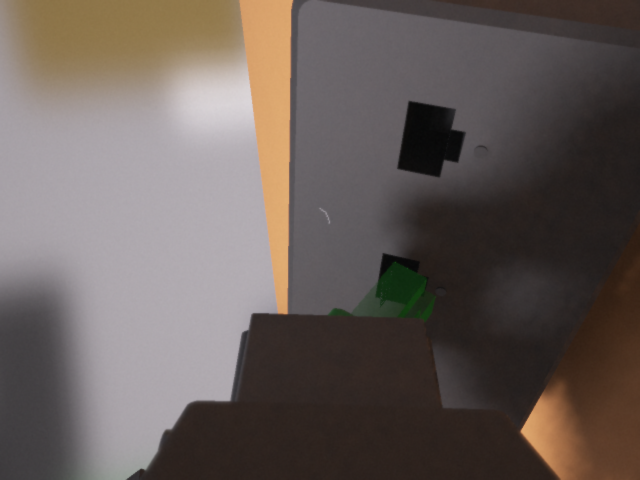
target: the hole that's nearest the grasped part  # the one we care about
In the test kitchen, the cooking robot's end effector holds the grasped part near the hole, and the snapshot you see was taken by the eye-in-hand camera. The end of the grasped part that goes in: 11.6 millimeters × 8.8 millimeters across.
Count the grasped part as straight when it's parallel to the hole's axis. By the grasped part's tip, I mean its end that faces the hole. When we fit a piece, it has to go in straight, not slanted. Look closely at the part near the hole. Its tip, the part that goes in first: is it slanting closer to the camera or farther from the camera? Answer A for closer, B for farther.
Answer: A
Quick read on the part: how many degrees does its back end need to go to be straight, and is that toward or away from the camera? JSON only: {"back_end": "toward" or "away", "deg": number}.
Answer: {"back_end": "toward", "deg": 6}
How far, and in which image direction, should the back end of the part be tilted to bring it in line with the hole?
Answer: 19° to the right
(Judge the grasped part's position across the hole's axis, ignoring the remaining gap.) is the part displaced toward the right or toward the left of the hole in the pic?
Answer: toward the right
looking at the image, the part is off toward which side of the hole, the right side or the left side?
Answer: the right side
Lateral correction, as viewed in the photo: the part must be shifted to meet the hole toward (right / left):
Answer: Left
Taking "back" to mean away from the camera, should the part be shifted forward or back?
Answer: back
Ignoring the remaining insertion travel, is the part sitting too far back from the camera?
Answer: No.
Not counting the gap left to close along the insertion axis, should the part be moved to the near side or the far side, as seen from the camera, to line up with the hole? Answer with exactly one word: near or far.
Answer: far
